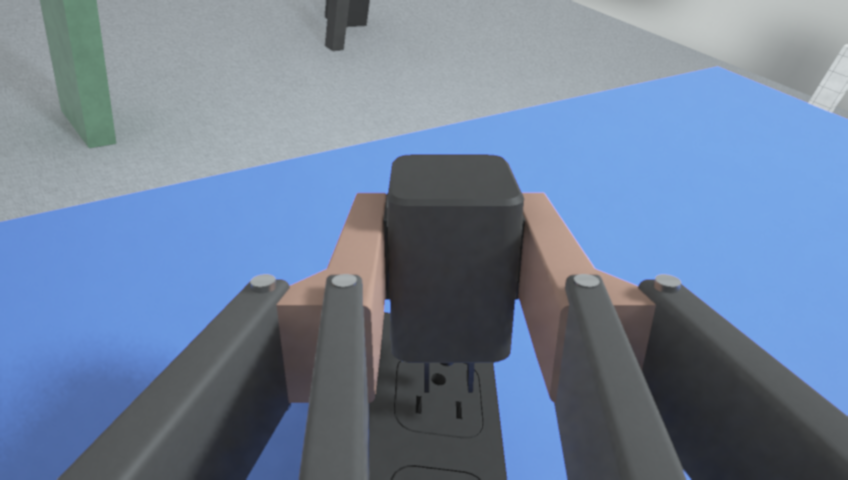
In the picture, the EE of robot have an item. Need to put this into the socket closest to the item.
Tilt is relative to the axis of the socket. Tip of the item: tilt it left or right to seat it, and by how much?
Left by 13°
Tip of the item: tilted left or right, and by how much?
Right by 13°
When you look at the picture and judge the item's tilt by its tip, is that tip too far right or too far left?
The tip is too far right.
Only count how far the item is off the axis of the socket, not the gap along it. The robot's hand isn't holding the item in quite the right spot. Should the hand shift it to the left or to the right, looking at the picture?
It should shift it to the left.
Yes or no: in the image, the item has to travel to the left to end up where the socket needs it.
Yes
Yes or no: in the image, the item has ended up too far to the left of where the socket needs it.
No
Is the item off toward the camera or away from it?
toward
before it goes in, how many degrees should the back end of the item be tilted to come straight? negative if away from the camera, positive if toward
+7°
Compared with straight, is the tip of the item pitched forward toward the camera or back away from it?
The tip is pitched forward toward the camera.
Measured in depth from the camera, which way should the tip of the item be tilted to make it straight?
Away from the camera
